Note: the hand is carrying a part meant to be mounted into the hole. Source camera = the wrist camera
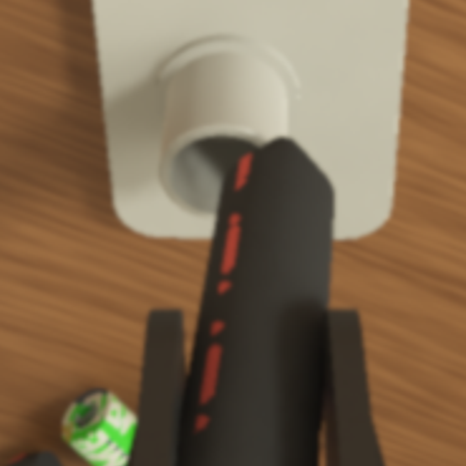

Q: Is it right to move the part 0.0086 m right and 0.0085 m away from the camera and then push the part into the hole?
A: No. That move goes the wrong way. Swing the part's back end 5 degrees right, pivoting on its tip. Shift the part 0.0086 m left and 0.0085 m away from the camera. Then guide it straight in.
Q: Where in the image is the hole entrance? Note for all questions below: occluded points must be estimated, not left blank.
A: (223, 176)
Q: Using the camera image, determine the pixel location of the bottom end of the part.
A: (283, 149)
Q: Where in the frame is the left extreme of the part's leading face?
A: (265, 148)
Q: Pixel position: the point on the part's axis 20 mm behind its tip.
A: (270, 255)
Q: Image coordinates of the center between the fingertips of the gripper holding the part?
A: (253, 330)
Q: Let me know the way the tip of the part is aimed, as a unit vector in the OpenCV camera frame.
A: [0.12, -0.54, 0.83]
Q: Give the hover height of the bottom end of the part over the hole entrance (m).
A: 0.0035
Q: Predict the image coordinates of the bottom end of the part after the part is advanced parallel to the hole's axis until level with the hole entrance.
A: (283, 133)
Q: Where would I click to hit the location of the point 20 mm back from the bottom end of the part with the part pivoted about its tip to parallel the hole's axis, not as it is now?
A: (284, 256)
